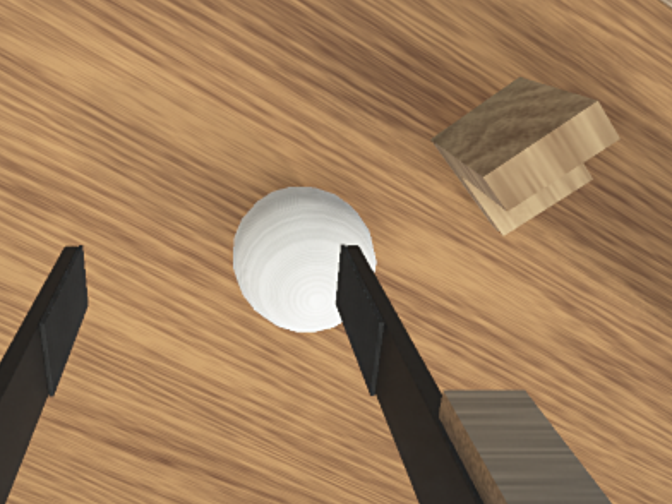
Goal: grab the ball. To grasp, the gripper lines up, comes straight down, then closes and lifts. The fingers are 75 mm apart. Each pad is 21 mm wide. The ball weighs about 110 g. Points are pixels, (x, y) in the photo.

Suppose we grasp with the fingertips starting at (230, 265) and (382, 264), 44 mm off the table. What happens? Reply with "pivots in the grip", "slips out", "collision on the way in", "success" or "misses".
success
